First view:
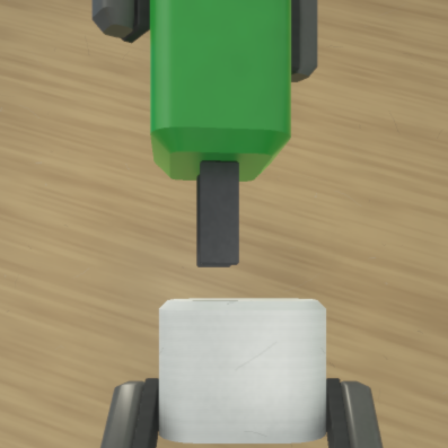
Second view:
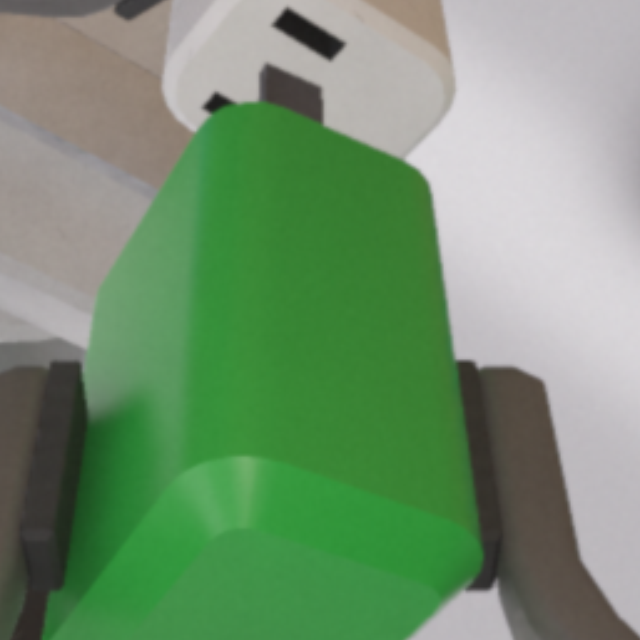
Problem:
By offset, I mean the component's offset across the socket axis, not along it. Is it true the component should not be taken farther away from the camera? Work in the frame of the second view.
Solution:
Yes

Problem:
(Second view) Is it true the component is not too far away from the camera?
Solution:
No

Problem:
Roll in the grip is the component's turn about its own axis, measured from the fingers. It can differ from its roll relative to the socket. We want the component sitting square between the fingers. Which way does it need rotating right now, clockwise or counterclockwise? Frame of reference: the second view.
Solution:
It needs rotating counterclockwise, by 28°.

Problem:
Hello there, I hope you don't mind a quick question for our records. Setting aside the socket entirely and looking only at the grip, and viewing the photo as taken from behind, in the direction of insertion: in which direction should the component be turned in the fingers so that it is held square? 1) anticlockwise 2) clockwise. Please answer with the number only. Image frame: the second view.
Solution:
1

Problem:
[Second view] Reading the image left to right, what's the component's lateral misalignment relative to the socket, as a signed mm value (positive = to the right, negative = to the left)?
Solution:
-1.1 mm

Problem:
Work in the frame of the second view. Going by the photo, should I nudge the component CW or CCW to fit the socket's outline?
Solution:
Nudge it 8° CW.

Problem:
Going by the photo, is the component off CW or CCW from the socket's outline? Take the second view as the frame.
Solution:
It's off 8° CCW.

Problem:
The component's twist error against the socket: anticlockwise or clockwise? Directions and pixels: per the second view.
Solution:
The twist error is anticlockwise.
